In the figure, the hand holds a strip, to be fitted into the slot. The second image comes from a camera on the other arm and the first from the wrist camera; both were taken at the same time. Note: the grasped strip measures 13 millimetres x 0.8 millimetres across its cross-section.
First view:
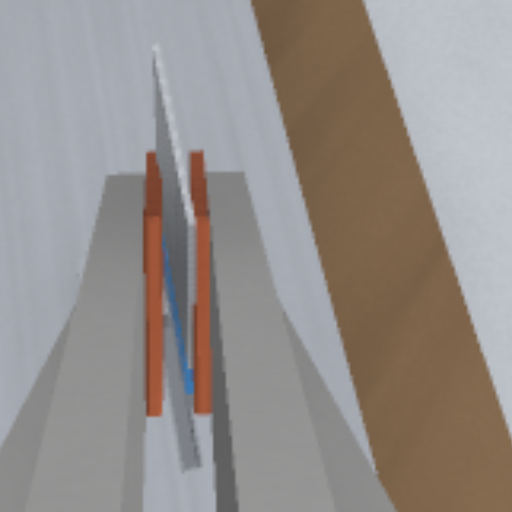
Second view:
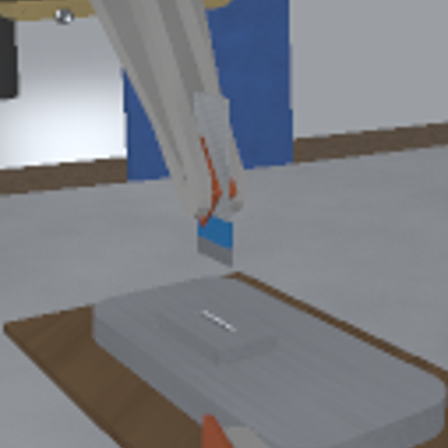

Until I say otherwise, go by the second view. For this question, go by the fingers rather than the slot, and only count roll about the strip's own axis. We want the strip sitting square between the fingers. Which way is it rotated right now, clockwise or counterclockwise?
Right now it's rotated counterclockwise, by 10°.
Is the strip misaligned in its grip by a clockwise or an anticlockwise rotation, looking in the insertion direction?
Anticlockwise
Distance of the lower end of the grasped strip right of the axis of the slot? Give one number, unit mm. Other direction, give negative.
0.1
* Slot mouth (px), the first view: [177, 386]
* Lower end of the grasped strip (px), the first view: [176, 329]
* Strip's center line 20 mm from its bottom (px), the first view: [174, 232]
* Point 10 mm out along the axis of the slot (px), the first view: [176, 349]
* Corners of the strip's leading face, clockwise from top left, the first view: [158, 256], [167, 255], [195, 408], [186, 410]
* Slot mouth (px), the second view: [215, 321]
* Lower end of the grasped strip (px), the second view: [214, 259]
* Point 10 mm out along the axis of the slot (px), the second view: [214, 279]
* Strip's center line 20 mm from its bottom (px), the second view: [213, 170]
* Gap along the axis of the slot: 14.7 mm
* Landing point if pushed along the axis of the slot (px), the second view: [215, 321]
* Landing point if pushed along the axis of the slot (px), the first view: [177, 385]
